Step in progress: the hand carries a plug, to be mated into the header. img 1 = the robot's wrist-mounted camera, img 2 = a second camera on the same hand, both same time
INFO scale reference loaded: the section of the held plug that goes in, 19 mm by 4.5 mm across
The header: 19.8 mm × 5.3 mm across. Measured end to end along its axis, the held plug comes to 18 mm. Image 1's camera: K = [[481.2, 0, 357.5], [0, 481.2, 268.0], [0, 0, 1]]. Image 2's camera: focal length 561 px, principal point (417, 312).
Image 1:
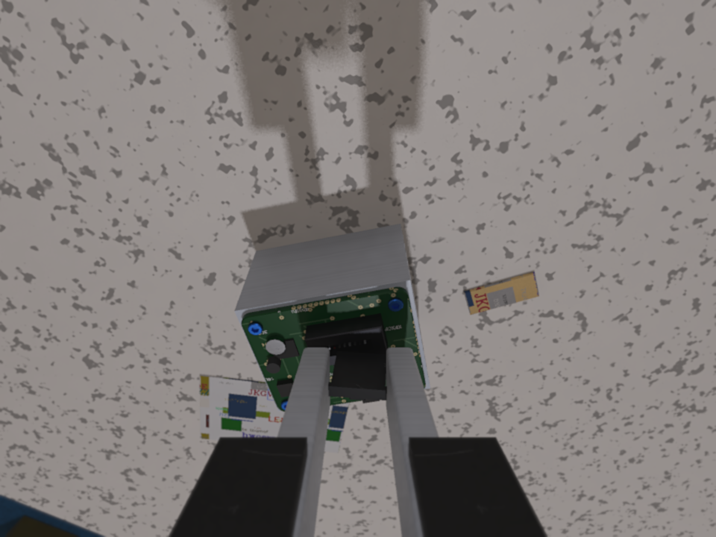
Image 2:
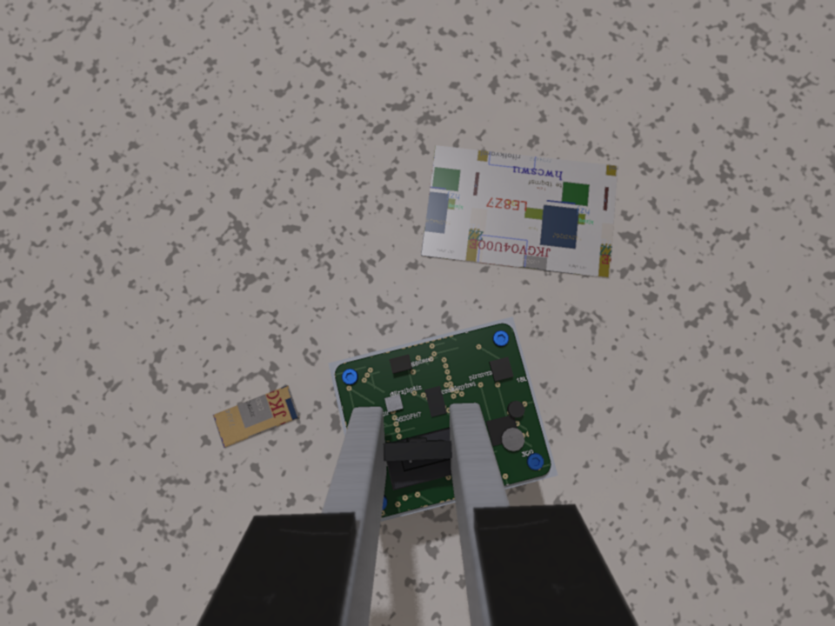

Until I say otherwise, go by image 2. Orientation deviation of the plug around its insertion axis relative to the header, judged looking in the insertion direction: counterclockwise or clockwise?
clockwise
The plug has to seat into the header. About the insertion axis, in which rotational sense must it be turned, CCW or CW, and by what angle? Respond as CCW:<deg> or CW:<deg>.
CCW:12
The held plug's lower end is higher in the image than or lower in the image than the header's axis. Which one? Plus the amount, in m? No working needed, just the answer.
0.003 m higher
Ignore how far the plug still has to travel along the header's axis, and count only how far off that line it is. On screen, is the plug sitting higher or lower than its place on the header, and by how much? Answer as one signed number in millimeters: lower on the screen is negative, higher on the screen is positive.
+3 mm
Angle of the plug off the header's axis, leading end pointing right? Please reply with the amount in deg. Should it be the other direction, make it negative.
-6
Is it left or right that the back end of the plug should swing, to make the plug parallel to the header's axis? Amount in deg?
6 degrees left
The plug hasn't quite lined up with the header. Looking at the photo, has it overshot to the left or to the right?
It has overshot to the left.
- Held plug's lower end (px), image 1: (362, 356)
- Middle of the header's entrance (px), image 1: (347, 348)
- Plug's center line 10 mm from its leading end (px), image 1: (359, 375)
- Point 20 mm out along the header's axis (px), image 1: (346, 387)
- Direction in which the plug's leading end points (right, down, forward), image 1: [0.10, -0.54, 0.83]
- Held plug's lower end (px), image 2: (413, 447)
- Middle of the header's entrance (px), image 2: (430, 456)
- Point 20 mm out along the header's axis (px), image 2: (431, 462)
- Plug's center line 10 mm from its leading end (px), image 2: (415, 449)
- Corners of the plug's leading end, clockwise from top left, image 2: (384, 441), (441, 439), (442, 453), (384, 456)
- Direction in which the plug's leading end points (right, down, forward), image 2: [-0.08, 0.18, 0.98]
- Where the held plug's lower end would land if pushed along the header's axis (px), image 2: (413, 447)
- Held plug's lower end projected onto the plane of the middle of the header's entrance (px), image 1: (362, 354)
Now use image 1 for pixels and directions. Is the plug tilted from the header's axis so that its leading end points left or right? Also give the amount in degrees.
6 degrees right
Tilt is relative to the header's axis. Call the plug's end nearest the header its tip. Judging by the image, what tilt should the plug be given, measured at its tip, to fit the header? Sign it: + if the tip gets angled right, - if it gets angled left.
-6°
